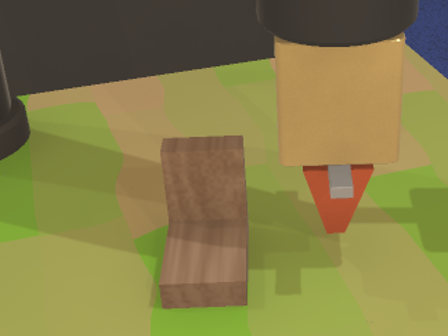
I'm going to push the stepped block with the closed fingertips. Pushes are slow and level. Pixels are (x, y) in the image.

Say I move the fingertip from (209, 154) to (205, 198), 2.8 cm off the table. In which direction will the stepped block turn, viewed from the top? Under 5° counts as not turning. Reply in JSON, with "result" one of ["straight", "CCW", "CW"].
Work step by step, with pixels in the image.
In the image, it goes mostly down.
The center of mass is at (206, 224). Projected to the push's height, it's at (205, 209).
The push's line passes through the center of mass.
Pushing down, through the center of mass, slides it with almost no turn.
Answer: {"result": "straight"}
